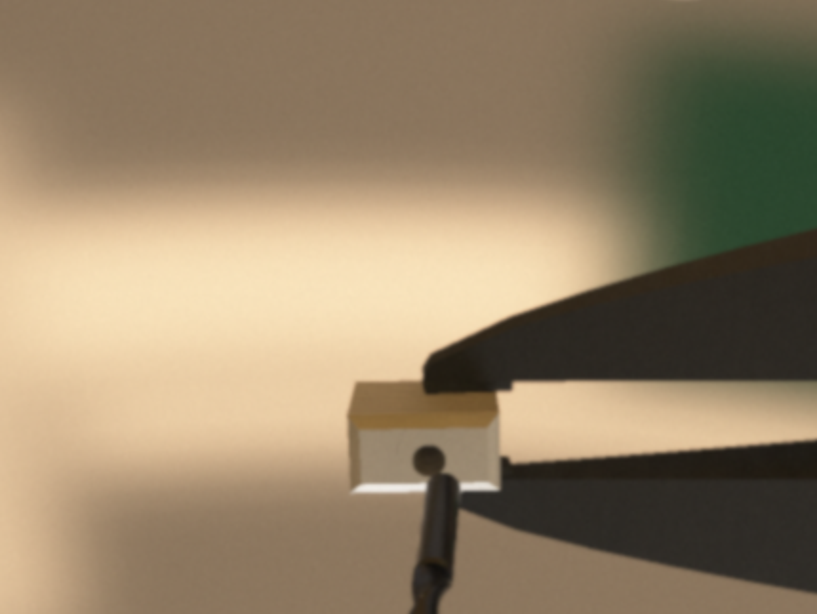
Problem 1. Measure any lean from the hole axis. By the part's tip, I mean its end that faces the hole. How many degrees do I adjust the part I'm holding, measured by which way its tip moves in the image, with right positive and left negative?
-2°
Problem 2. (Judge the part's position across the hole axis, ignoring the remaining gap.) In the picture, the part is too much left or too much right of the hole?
Too much right
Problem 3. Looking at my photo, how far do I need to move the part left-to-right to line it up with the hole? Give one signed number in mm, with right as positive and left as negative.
-2.7 mm
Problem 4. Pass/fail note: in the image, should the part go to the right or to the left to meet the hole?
To the left
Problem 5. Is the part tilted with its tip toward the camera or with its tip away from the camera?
It's tilted 2° with its tip toward the camera.
